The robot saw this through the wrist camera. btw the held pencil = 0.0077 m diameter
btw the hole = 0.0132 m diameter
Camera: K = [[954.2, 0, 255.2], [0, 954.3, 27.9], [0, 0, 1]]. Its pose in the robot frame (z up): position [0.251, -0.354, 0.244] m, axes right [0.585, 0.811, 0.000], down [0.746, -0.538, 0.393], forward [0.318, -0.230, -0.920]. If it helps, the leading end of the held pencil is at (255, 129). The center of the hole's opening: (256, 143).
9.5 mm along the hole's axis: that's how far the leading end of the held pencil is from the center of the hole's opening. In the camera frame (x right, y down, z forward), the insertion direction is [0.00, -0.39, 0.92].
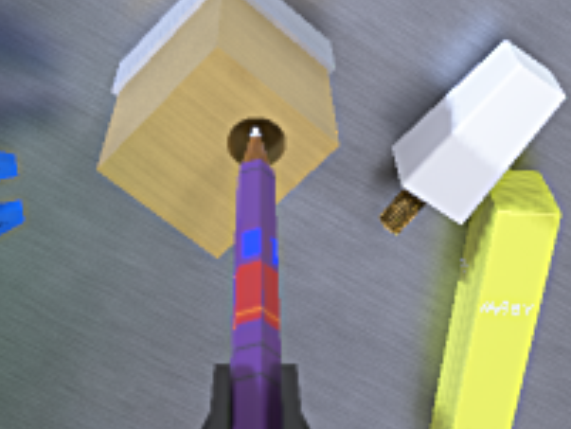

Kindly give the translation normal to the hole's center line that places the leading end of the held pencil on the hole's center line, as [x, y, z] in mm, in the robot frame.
[7.3, -5.1, 0.0]
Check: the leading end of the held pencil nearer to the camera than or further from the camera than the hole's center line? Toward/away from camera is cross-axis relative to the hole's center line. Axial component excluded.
Nearer
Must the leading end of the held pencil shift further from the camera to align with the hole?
Yes
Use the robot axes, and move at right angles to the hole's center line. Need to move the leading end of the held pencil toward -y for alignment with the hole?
Yes
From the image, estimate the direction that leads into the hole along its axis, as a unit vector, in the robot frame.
[0.00, 0.00, -1.00]
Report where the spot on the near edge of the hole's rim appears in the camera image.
(256, 117)
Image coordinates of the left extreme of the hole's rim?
(227, 143)
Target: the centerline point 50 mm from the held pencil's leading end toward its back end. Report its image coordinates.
(255, 278)
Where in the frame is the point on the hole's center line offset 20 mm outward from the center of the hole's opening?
(256, 192)
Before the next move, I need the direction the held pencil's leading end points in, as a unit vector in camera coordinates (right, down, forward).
[0.00, -0.39, 0.92]
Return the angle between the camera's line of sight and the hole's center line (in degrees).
30°
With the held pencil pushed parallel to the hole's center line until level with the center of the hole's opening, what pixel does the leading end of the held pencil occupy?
(255, 108)
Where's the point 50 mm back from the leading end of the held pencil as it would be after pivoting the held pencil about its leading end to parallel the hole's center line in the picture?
(255, 278)
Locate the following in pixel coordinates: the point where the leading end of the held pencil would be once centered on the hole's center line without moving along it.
(256, 165)
